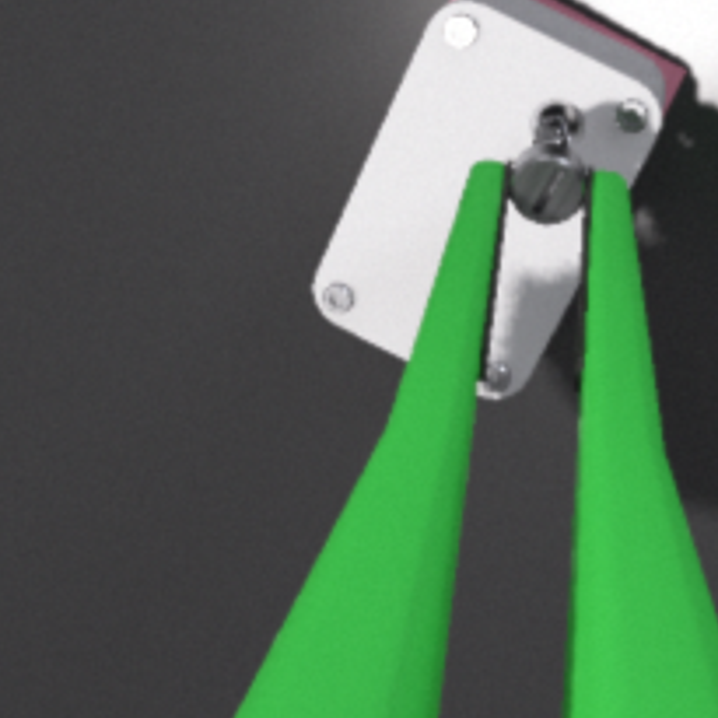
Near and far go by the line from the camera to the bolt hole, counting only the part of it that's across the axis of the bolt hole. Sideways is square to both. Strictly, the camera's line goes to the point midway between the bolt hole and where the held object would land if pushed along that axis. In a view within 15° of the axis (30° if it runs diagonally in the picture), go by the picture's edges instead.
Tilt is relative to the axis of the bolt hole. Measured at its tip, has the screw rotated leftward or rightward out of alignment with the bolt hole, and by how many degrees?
Leftward, 7°
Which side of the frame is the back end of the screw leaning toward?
Right
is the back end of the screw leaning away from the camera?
yes
